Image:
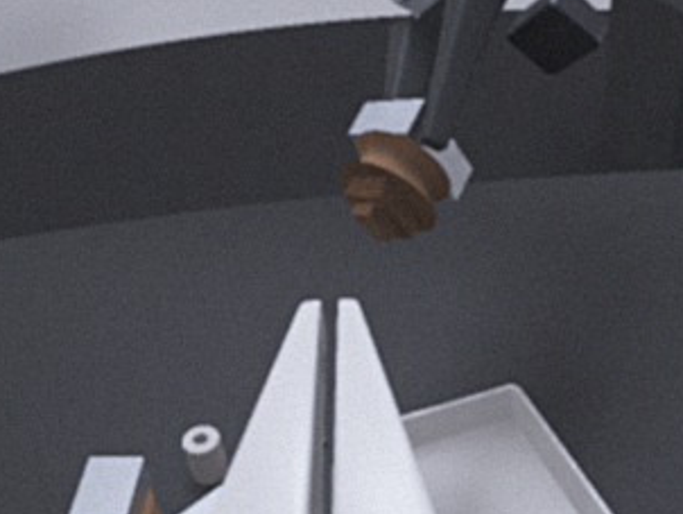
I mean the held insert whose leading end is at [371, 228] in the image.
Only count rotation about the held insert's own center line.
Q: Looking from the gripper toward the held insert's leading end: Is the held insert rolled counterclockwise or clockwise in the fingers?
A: counterclockwise
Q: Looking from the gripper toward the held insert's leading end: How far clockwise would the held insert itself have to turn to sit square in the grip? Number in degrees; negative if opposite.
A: 28.3
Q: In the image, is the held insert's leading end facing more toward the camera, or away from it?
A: toward
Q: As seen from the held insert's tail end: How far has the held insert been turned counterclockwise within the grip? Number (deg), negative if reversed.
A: 28.3
